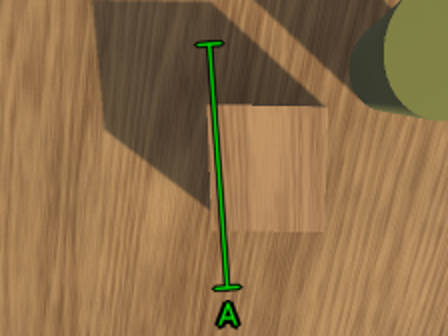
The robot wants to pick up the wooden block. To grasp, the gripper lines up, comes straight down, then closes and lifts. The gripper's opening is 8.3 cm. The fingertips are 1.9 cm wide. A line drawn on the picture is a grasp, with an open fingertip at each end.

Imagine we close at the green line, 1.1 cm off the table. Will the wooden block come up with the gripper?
Yes.
